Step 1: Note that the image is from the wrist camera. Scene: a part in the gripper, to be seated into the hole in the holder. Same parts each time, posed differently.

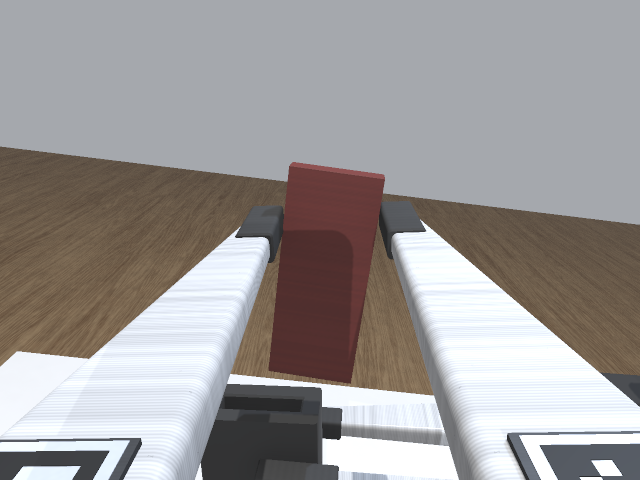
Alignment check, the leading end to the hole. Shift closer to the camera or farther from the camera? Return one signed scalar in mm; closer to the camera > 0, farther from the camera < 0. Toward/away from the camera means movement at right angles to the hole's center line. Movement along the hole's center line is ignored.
-3.9
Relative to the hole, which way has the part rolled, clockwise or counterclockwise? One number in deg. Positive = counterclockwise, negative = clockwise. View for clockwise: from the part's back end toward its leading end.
0
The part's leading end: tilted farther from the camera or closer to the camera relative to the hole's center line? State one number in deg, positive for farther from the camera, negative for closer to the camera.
1
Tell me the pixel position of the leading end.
(310, 372)

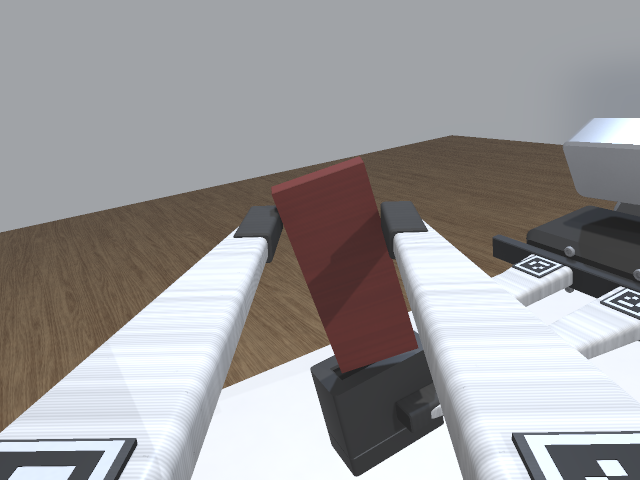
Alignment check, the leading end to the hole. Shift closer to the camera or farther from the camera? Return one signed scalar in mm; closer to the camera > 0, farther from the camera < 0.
-5.9
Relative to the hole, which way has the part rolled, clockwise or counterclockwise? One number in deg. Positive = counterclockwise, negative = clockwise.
-21
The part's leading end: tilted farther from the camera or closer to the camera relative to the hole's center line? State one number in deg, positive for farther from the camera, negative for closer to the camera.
3
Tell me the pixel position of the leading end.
(378, 355)

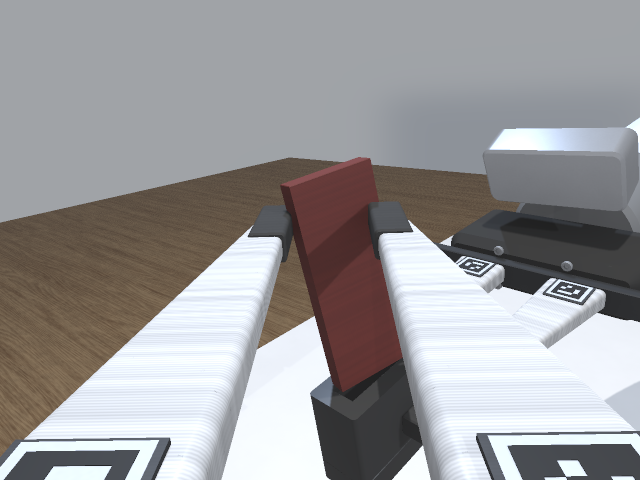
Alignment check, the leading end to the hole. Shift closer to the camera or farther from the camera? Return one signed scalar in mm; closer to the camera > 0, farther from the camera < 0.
-0.1
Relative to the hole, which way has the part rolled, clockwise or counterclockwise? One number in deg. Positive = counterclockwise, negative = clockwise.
-14
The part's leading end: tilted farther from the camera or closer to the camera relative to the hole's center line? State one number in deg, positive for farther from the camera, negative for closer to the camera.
-4
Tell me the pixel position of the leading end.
(371, 368)

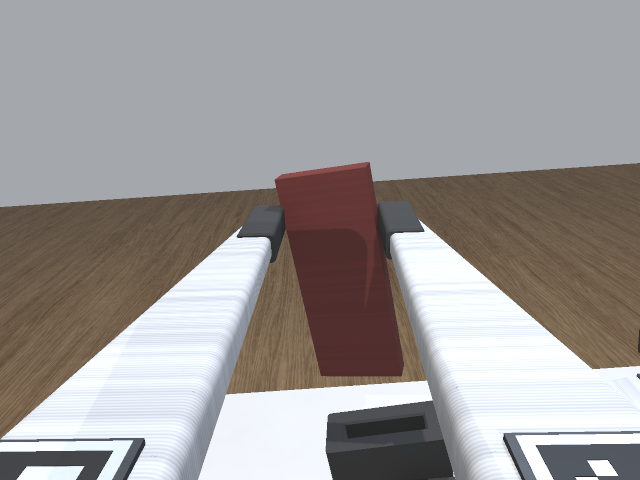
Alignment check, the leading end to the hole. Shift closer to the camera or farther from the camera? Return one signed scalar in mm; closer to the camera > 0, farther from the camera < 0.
-0.6
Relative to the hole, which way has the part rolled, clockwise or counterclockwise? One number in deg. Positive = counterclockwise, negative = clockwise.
-13
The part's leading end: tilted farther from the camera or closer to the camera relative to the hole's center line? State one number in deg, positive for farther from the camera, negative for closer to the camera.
0
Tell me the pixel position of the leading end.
(362, 371)

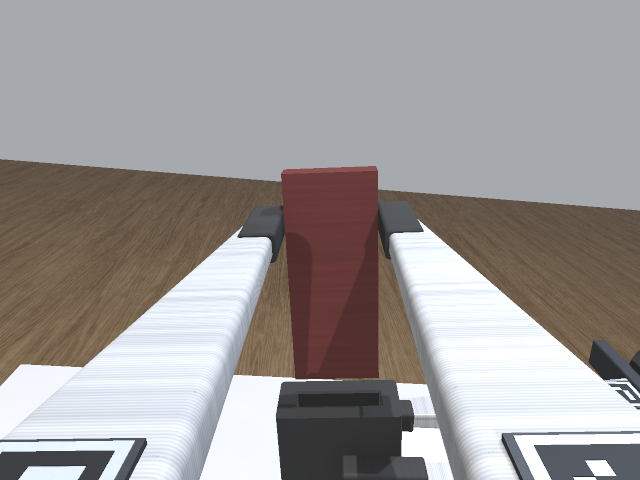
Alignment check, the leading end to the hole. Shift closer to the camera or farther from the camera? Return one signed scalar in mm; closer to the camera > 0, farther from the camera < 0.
-0.1
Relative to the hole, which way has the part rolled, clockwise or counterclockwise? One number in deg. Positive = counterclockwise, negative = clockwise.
0
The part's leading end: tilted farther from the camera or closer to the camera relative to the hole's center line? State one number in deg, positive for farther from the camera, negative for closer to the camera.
0
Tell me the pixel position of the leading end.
(336, 373)

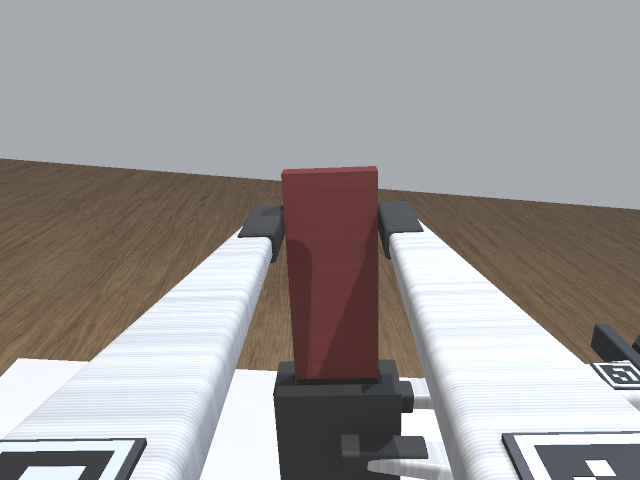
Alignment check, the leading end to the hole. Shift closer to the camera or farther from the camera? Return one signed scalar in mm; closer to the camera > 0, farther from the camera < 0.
0.0
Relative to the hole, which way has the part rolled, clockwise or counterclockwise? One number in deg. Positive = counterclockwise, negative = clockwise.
0
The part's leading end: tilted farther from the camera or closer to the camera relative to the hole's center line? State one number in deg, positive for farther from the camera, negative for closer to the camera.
0
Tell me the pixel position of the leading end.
(336, 373)
